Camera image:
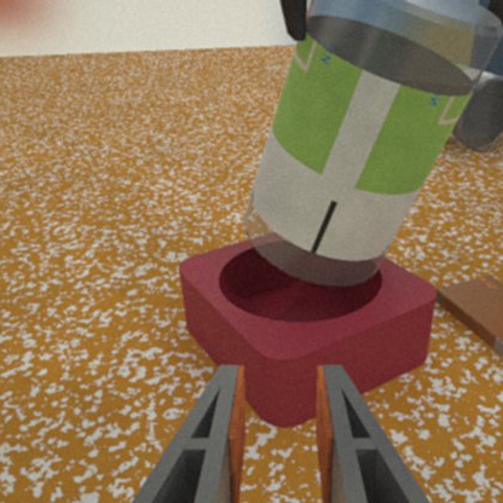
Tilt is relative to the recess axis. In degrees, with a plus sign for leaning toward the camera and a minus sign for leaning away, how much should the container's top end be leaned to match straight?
-9°
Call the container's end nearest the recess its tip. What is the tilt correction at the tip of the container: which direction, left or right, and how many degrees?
Right, 18°
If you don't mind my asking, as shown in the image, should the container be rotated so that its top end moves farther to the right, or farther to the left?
Its top end should move 18° farther to the left.
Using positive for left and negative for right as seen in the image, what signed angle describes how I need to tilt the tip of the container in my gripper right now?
-18°
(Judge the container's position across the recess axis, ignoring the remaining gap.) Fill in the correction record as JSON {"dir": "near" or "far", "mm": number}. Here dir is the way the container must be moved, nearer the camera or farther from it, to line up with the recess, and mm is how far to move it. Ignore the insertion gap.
{"dir": "near", "mm": 11}
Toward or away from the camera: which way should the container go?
Toward the camera
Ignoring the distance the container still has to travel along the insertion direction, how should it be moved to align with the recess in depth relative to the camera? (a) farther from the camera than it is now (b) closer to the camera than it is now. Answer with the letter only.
b
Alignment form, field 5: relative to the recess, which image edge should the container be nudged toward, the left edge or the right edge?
Left edge
